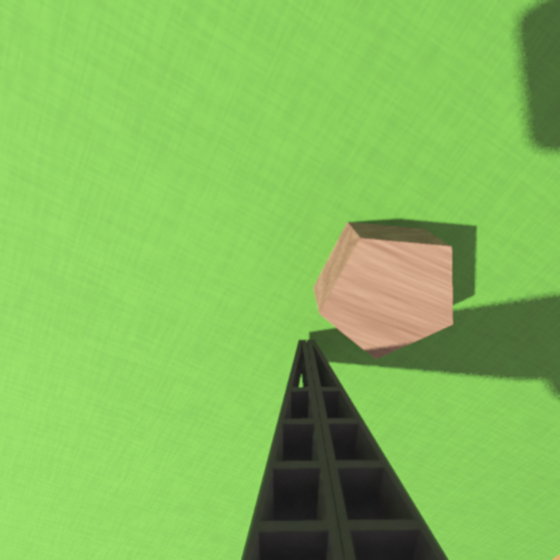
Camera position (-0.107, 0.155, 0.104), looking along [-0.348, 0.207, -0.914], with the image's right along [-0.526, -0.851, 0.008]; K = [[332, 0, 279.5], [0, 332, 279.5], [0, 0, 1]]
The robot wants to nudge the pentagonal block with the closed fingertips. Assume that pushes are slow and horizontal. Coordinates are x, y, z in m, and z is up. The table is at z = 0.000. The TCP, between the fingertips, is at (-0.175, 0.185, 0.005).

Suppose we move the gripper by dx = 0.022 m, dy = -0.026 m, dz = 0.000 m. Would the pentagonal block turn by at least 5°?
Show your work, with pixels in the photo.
The push goes from (306, 354) to (342, 271).
In the photo, it goes mostly up.
The center of mass is at (382, 286). Projected to the push's height, it's at (378, 280).
The push's line passes left of the center of mass.
Pushing up, left of the center of mass, turns it clockwise.
Answer: Yes
